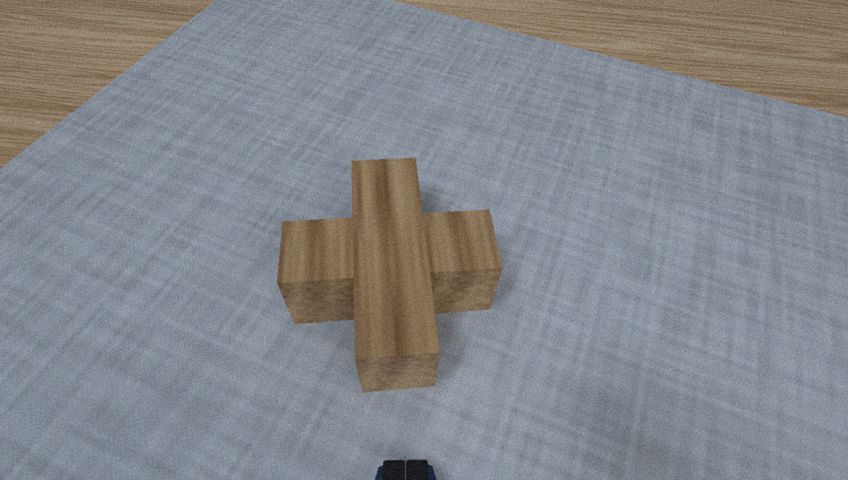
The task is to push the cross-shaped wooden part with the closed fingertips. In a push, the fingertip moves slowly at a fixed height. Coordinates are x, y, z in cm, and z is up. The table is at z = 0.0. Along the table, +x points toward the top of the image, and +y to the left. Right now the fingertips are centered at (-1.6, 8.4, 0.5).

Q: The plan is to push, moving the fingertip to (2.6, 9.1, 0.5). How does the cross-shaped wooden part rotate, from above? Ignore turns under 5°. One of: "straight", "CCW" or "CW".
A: straight

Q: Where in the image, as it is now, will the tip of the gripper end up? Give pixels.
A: (388, 334)
